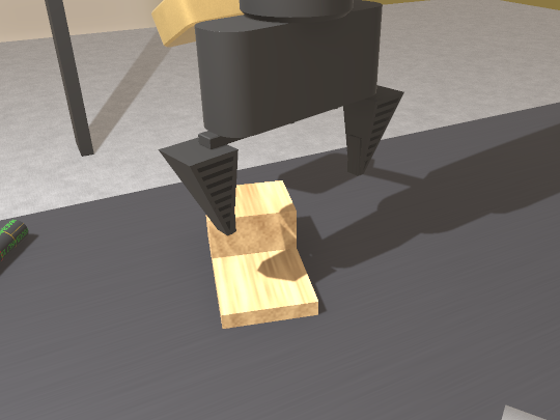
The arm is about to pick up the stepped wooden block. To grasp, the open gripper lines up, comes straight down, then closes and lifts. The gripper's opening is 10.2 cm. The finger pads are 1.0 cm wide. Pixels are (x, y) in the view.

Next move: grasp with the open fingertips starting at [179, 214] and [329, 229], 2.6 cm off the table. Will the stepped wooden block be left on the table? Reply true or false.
false
